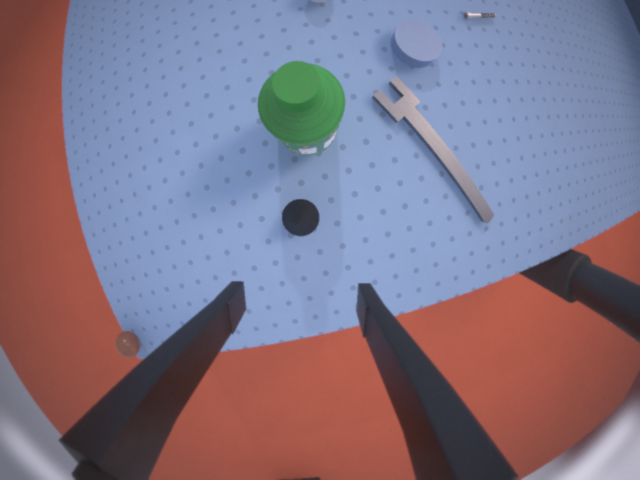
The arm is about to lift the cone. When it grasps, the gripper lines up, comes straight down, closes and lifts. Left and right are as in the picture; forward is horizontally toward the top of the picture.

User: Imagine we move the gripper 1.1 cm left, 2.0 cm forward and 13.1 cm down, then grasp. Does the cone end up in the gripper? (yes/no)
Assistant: yes

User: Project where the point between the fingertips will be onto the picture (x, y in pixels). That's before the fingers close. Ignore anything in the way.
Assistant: [298, 222]

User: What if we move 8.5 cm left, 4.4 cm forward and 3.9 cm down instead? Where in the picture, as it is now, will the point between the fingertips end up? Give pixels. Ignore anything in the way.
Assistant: [184, 212]

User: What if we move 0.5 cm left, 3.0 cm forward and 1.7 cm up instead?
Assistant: [284, 254]
